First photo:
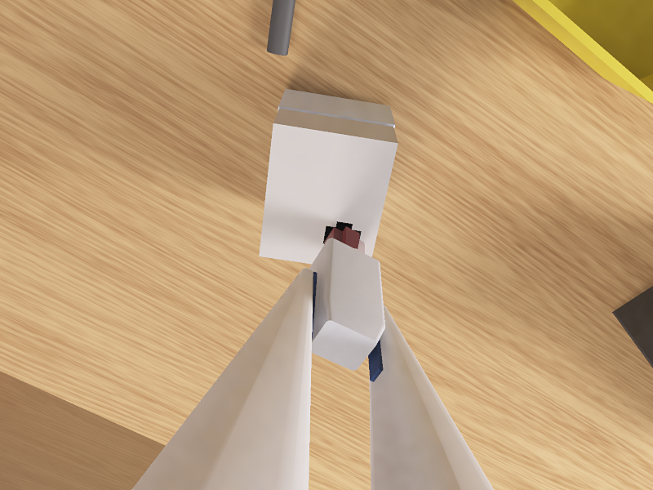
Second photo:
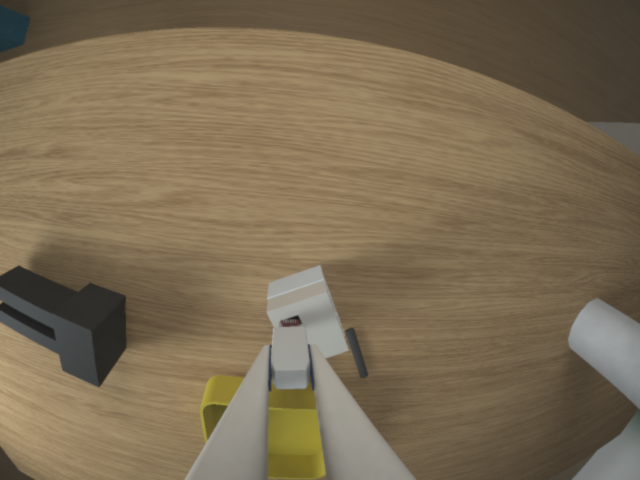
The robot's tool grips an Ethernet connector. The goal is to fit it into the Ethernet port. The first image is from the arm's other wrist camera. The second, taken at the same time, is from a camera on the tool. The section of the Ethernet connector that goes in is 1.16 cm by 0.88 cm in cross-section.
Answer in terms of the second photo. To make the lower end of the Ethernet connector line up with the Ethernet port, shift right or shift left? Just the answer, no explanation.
Right

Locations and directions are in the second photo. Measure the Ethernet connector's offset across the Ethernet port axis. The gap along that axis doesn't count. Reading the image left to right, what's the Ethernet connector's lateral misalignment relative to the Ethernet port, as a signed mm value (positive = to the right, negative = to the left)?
-1.0 mm

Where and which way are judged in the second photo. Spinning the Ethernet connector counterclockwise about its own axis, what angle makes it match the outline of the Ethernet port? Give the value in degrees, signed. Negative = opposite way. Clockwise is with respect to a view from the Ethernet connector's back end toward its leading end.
20

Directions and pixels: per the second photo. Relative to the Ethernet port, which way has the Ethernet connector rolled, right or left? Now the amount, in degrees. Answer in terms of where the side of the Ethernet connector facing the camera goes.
20° right

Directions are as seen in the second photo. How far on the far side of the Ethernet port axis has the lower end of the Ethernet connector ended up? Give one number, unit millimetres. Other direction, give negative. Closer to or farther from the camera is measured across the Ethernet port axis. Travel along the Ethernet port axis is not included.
-0.1

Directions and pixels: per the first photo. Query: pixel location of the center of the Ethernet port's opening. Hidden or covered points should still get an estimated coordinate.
(342, 237)

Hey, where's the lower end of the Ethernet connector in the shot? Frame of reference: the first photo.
(344, 241)

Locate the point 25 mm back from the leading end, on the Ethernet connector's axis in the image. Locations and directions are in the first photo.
(343, 284)

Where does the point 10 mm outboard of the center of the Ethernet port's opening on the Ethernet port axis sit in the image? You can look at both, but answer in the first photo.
(341, 252)

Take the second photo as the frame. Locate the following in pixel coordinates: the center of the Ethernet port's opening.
(291, 322)

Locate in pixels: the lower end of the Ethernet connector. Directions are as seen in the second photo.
(289, 324)

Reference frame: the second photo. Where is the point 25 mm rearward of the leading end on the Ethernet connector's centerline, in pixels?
(290, 347)

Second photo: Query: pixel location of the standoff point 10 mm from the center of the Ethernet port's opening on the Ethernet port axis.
(291, 331)

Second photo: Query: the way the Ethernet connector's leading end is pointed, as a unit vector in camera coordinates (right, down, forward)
[-0.11, -0.24, 0.97]

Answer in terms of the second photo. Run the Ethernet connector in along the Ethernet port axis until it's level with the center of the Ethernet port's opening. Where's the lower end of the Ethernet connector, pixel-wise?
(289, 322)

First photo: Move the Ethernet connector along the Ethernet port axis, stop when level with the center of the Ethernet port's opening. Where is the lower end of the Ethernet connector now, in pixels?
(344, 239)
